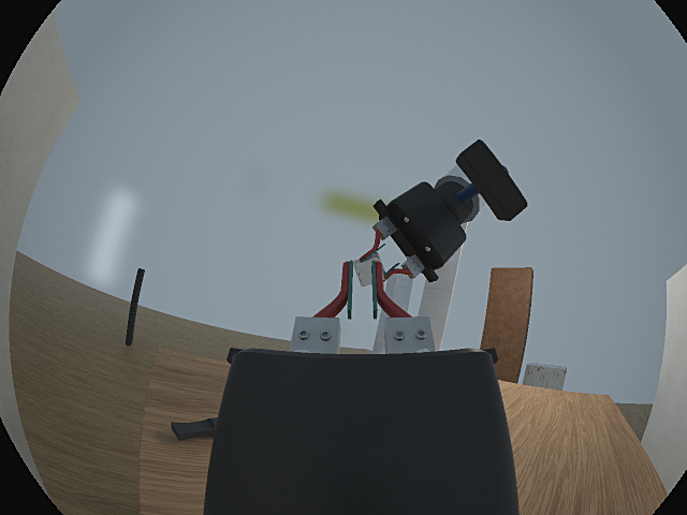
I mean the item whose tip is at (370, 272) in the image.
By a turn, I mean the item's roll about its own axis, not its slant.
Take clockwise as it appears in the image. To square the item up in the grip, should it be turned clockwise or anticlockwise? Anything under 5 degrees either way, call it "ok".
Anticlockwise

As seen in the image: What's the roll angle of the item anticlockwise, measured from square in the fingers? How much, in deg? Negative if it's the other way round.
-16.4
